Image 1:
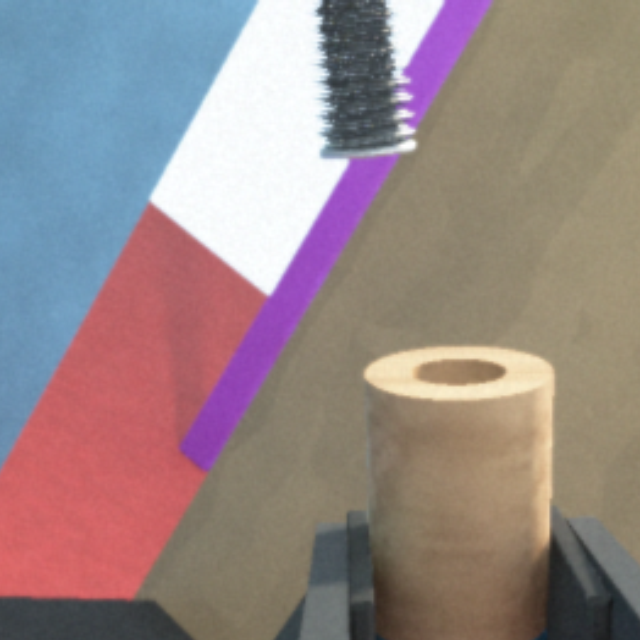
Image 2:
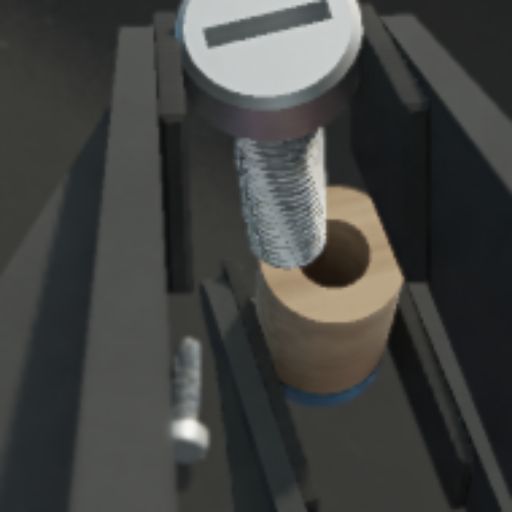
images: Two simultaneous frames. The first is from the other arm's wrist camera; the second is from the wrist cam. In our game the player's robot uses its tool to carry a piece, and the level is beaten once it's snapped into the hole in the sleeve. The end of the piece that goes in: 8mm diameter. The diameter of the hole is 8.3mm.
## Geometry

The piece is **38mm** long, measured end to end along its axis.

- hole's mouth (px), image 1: (458,371)
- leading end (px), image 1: (367,154)
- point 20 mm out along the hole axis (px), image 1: (458,132)
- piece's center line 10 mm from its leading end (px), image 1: (354,20)
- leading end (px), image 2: (287,234)
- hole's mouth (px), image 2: (333,253)
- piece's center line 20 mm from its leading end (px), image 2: (277,133)
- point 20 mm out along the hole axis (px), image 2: (346,174)
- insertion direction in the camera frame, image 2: [0.01, 0.47, 0.88]
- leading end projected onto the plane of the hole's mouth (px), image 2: (279,306)
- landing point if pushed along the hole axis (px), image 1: (372,389)
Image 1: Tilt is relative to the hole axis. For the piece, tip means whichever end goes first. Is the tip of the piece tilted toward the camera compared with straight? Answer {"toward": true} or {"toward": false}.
{"toward": true}
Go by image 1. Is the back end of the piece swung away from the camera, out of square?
Yes
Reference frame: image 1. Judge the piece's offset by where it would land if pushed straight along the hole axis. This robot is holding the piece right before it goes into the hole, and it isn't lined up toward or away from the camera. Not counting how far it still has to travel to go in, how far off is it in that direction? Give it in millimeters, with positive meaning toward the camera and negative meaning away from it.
+4.7 mm
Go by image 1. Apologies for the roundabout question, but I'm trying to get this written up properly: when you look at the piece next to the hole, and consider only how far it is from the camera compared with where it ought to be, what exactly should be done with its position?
Move it farther from the camera
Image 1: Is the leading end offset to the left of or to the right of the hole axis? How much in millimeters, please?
7.3 mm left
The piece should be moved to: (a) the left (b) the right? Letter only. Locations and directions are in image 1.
b
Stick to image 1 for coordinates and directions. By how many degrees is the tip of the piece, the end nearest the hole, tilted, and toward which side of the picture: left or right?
4° to the right
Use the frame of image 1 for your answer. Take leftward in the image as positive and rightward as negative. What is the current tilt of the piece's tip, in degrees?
-4°
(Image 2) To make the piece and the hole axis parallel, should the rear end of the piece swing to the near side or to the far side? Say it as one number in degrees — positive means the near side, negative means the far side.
2
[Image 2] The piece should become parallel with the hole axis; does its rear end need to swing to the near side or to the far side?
near side
